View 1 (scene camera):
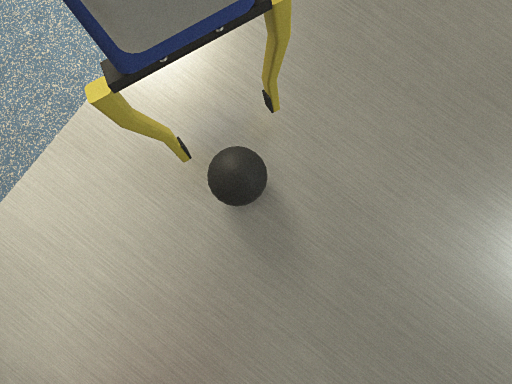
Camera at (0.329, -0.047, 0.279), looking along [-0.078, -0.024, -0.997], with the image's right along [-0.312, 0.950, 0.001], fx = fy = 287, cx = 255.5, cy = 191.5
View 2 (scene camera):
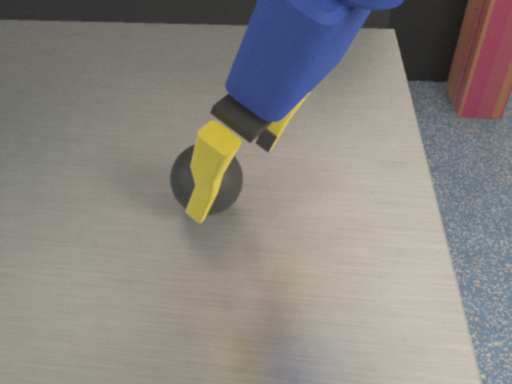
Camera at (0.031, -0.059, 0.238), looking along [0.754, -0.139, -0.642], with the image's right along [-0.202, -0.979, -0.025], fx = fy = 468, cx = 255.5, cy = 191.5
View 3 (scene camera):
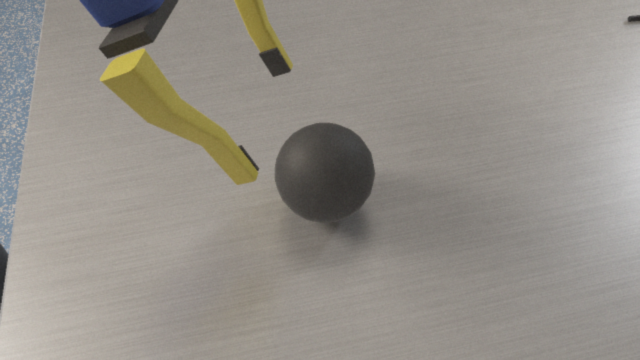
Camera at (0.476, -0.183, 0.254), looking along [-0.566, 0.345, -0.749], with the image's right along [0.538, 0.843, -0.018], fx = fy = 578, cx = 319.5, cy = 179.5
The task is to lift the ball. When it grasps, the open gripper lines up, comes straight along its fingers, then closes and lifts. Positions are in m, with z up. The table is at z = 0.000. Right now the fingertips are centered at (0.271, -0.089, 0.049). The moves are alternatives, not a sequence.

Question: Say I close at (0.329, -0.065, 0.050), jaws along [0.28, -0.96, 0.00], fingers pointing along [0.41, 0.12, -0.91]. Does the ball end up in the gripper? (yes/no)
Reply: no

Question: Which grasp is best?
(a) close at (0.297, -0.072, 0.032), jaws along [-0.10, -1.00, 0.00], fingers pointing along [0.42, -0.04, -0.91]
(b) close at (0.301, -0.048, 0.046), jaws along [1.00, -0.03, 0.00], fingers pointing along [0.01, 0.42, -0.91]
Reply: (a)

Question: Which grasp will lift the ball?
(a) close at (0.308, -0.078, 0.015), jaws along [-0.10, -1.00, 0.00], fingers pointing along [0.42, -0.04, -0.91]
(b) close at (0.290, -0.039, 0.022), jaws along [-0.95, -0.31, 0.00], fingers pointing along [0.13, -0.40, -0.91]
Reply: (a)

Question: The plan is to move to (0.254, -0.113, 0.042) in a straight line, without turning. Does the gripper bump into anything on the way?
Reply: No.

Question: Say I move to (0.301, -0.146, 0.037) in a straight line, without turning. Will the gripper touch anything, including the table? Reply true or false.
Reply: false

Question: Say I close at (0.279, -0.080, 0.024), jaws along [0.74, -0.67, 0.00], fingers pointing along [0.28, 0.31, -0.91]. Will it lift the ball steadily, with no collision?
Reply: No

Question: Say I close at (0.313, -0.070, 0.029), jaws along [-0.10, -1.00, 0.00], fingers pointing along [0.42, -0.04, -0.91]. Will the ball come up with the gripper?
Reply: Yes.

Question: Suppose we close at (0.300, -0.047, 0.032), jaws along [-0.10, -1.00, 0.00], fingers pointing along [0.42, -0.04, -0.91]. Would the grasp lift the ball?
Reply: No.

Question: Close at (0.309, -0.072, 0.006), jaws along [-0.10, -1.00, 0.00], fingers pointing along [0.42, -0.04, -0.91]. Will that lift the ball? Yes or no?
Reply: Yes

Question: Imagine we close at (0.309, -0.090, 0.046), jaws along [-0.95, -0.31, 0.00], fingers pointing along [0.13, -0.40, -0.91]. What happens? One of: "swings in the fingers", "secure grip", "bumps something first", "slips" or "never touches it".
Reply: slips

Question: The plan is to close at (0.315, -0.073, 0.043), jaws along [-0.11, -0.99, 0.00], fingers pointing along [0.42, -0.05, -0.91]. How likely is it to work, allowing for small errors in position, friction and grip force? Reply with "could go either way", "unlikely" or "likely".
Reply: could go either way

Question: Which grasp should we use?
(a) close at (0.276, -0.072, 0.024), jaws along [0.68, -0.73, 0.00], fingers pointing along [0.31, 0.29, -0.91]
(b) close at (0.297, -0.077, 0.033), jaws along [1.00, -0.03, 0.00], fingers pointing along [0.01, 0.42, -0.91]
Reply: (b)

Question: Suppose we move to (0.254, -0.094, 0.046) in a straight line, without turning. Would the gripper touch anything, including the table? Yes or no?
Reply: No
